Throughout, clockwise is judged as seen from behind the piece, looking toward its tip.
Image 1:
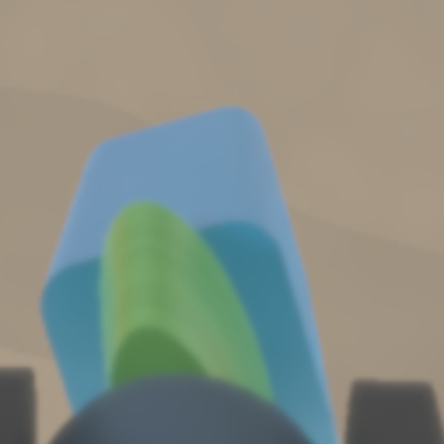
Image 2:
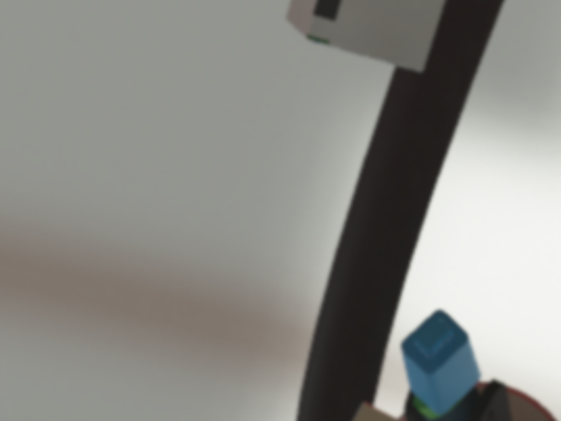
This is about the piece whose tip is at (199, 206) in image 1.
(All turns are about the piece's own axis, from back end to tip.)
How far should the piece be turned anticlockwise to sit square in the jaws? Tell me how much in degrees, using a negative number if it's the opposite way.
-18.2

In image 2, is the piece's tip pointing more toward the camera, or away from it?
toward

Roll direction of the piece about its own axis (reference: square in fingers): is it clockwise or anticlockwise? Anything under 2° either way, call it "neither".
anticlockwise
